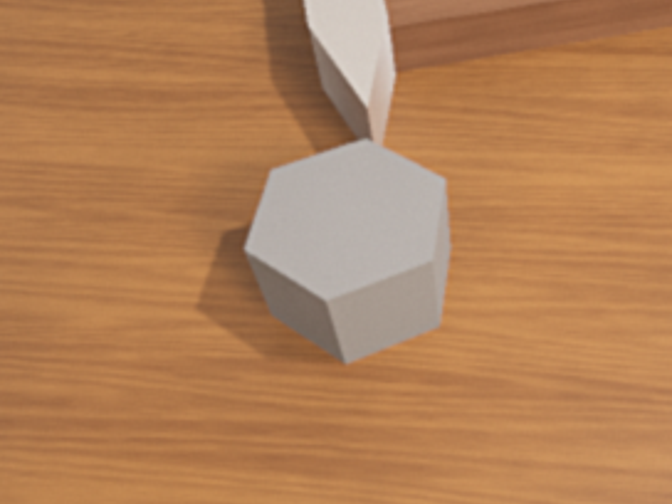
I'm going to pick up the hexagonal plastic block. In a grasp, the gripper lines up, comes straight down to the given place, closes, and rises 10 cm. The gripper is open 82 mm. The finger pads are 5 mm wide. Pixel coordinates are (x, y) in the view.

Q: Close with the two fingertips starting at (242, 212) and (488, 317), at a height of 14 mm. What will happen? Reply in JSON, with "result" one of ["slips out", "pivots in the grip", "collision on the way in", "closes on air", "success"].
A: {"result": "success"}
